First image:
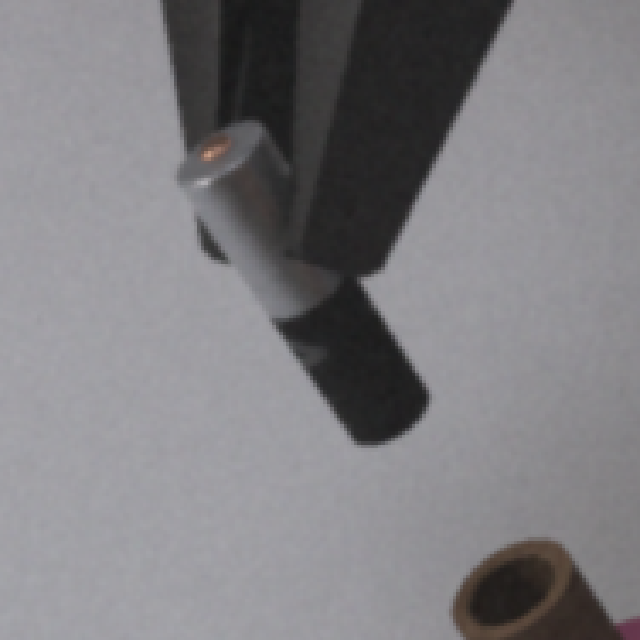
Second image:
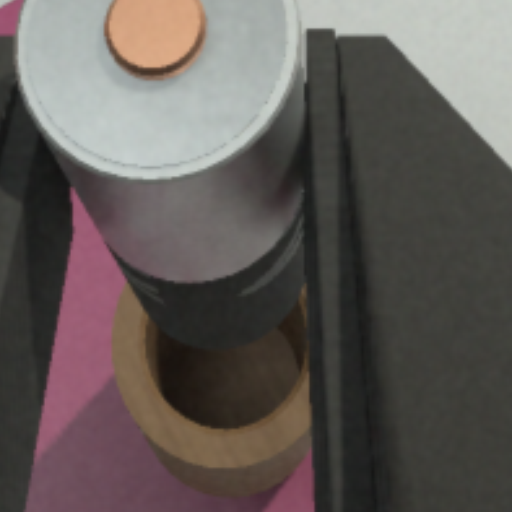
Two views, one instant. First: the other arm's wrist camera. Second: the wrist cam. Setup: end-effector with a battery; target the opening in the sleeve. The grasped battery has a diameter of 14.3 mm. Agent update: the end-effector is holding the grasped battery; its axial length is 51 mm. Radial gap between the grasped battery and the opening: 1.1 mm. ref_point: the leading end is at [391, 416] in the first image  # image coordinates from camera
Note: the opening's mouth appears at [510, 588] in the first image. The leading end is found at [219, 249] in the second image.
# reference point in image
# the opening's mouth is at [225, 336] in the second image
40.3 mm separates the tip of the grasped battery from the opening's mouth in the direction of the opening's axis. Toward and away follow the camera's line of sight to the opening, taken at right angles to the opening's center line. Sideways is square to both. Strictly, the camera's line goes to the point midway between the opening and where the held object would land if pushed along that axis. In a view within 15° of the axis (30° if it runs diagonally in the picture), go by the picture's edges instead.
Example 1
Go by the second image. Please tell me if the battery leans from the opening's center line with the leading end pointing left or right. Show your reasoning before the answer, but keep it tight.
Leading end at [219, 249]
50 mm back along its center line: [157, 32]
If it were straight, that would be at [195, 27]
The difference has a component of 38.0 px left
At about 20.25 px/mm, that's 38.0 / 20.25 = 1.9 mm
Its back end leans asin(1.9 / 50) = 2° that way, so its leading end points right
Answer: Right
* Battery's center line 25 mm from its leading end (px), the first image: [310, 292]
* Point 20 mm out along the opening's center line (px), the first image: [454, 506]
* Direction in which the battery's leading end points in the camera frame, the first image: [0.44, 0.65, 0.62]
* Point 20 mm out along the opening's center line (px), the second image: [221, 298]
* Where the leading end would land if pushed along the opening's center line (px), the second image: [228, 337]
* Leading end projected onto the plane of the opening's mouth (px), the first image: [509, 587]
